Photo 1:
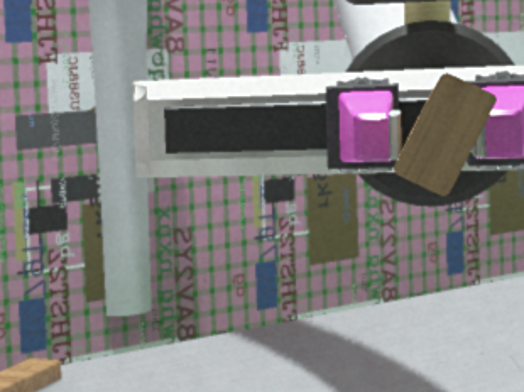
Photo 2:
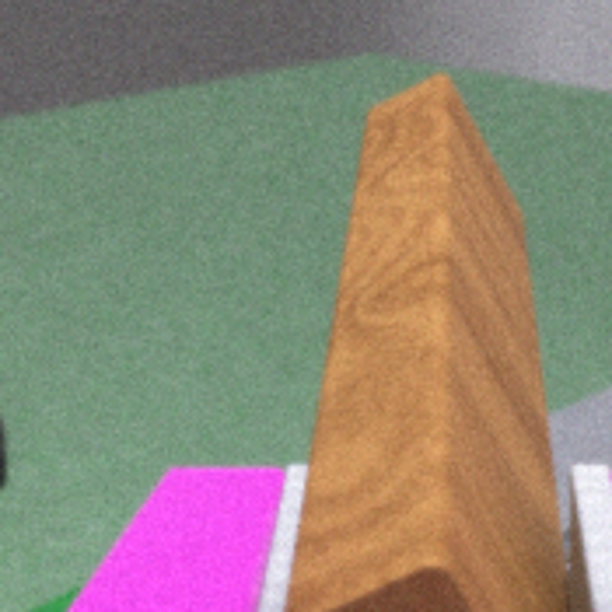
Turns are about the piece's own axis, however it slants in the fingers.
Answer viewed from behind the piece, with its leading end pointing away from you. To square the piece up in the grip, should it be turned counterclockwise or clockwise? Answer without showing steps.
Clockwise

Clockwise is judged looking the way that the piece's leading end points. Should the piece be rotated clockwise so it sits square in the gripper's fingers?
Yes

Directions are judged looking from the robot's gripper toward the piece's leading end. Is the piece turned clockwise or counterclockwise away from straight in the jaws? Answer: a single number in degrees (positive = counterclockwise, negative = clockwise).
28

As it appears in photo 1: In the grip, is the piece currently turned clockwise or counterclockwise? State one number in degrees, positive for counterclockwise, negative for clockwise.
-28

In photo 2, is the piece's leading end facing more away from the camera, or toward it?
Away
